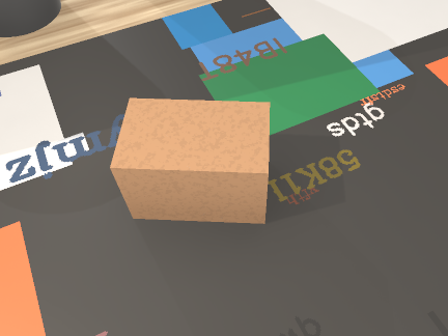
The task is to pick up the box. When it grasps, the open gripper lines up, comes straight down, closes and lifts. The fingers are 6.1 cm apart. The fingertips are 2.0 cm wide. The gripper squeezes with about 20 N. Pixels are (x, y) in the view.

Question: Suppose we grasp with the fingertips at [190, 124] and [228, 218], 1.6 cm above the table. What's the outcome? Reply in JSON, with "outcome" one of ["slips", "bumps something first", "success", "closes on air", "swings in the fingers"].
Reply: {"outcome": "success"}
